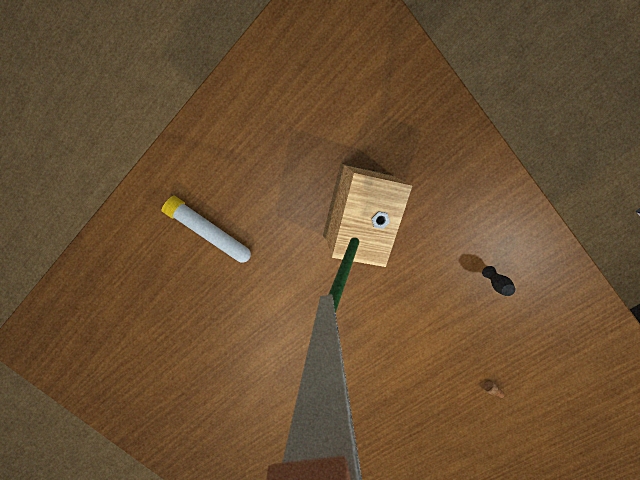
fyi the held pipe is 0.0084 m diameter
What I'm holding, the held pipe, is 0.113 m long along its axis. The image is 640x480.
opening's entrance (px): [380, 220]
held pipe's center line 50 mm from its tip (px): [343, 271]
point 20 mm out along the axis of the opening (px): [386, 226]
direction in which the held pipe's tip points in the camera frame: [0.26, -0.44, 0.86]
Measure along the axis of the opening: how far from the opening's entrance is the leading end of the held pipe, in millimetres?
Can't tell exactly from this far: probably 25 to 59 mm. A closer look would help.
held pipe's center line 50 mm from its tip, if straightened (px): [367, 266]
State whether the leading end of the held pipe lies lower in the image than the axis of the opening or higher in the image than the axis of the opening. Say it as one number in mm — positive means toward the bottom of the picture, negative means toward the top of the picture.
5
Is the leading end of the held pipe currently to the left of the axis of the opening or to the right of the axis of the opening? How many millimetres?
left, 36 mm
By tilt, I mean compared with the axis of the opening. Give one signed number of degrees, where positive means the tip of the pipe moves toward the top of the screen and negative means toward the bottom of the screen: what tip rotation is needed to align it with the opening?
-6
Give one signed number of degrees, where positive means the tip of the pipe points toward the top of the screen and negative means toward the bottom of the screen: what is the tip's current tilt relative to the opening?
6
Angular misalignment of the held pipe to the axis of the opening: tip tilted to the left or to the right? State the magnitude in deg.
right, 20°
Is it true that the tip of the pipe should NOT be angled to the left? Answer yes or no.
no
